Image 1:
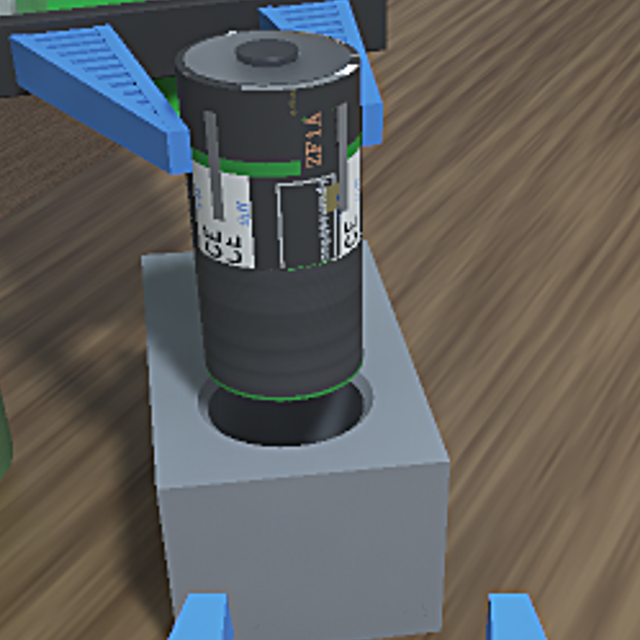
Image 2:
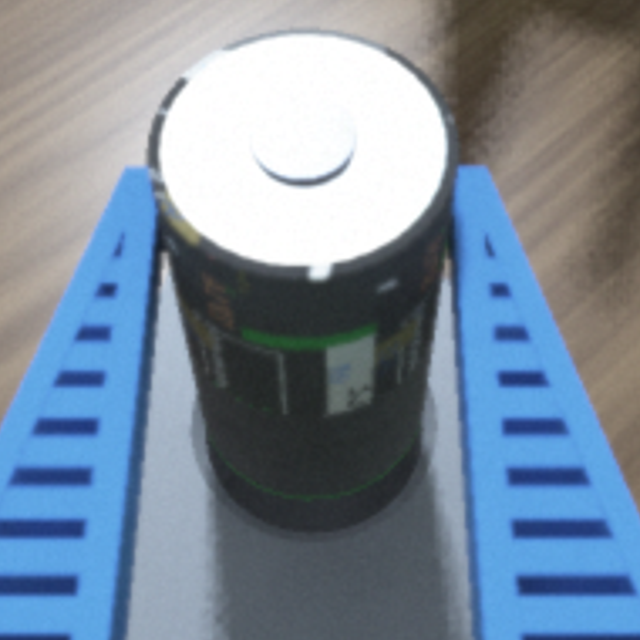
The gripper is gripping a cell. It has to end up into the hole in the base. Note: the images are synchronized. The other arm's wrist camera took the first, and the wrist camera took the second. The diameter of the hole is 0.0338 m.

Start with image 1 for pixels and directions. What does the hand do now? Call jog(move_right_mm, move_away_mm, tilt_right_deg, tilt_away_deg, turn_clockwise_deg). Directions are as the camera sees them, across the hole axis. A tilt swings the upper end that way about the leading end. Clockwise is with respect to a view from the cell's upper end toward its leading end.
jog(-0.2, 0.4, 0, 0, 0)
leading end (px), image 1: (284, 360)
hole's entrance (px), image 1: (285, 397)
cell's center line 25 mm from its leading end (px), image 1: (278, 247)
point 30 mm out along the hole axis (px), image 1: (278, 267)
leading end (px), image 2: (312, 391)
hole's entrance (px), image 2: (314, 419)
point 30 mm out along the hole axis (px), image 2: (310, 325)
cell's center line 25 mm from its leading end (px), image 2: (309, 308)
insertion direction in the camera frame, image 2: [0.00, 0.59, 0.81]
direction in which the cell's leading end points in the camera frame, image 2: [0.00, 0.58, 0.81]
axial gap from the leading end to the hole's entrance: 9 mm
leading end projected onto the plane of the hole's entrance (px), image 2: (313, 417)
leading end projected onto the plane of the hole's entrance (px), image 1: (286, 398)
